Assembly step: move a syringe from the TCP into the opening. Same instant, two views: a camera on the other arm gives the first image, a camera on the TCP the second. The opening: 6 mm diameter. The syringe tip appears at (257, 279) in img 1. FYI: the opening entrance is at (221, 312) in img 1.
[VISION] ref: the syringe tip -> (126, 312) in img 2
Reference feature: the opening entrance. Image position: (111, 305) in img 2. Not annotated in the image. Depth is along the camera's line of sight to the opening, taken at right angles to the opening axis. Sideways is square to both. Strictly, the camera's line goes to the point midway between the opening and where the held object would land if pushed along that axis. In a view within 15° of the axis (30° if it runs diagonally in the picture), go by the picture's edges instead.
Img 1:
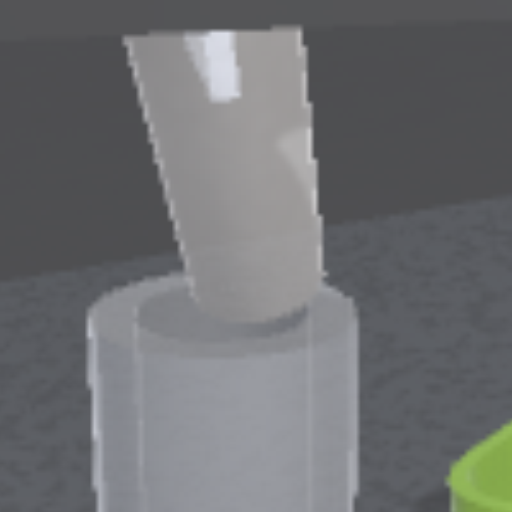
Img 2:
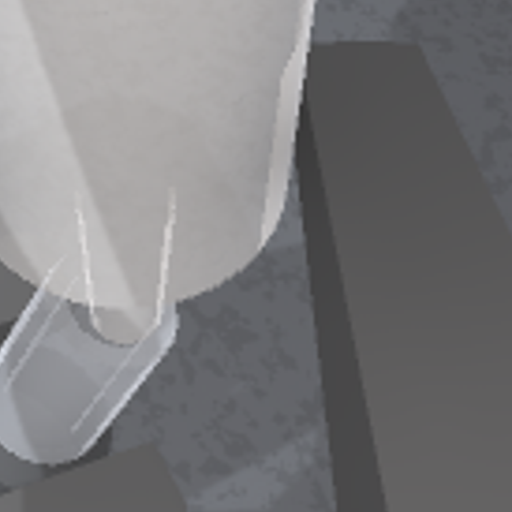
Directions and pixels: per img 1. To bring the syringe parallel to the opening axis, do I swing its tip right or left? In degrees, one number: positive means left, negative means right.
8

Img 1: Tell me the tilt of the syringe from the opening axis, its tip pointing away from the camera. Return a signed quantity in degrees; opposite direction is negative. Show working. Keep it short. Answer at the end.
If it were straight, the syringe would be seen about 72° from end-on
It's seen about 52° from end-on
Its back end leans 72 - 52 = 20° closer to the camera, so its tip points farther from the camera
So: 20

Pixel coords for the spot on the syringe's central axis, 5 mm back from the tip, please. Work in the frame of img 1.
(235, 154)

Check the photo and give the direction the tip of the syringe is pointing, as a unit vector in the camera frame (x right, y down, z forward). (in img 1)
[0.16, 0.63, 0.76]

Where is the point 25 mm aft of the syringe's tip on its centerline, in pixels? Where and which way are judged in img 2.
(125, 61)

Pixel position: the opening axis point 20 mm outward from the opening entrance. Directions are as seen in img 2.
(245, 118)

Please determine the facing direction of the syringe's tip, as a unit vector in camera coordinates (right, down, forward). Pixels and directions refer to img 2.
[0.02, 0.55, 0.84]

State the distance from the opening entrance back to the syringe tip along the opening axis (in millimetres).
1.1 mm

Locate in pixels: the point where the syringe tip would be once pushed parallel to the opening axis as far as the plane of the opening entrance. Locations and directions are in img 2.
(119, 321)

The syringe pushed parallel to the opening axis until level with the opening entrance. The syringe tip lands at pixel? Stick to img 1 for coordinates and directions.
(257, 312)

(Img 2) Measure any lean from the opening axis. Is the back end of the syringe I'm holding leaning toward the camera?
Yes.

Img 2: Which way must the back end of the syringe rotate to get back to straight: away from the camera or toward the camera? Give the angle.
Away from the camera, 14°
